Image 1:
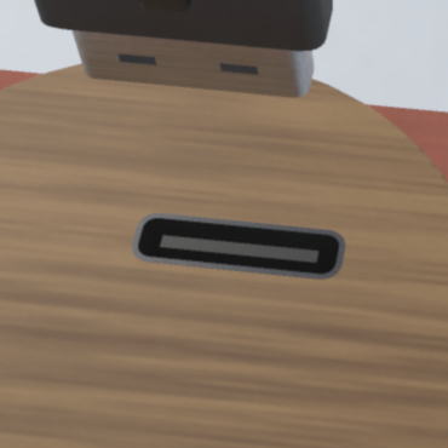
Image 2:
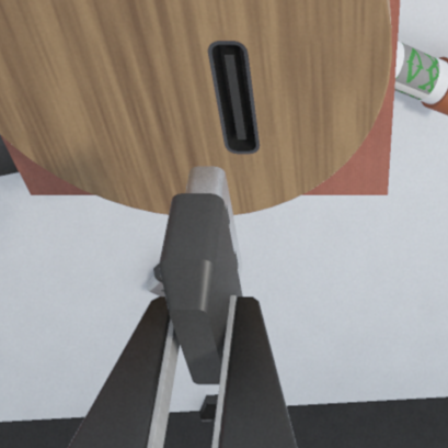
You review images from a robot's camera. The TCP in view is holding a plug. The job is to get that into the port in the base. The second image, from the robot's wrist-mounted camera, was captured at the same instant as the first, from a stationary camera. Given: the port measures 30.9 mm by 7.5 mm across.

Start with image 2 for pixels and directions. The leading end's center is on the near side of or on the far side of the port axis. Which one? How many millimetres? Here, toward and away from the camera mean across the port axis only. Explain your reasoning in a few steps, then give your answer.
Image 2: leading end at (217, 221), port at (235, 101)
Image 1: leading end at (199, 69), port at (238, 245)
Let g be the gap along the axis, d the offset away from image 2's camera, and s the offset to the right in image 2
s ≈ 0.0 mm
In image 2 it looks 24.6 mm out along the axis: 0.61 g + 0.79 d = 24.6
In image 1 it looks 24.0 mm out along the axis: 0.59 g - 0.46 d + 0.66 s = 24.0
Solving: g = 40.5 mm, d = -0.2 mm
So: near side, 0.2 mm
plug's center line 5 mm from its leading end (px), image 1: (193, 43)
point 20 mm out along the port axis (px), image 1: (221, 164)
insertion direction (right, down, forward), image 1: [0.00, 0.49, 0.87]
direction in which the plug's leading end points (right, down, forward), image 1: [0.00, 0.49, 0.87]
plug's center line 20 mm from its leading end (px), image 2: (207, 295)
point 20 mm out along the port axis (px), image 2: (227, 156)
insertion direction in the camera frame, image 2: [0.00, -0.82, 0.58]
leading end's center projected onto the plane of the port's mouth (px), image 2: (235, 101)
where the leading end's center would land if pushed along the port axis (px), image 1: (237, 245)
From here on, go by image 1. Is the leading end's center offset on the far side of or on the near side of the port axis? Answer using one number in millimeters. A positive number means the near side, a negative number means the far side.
0.0
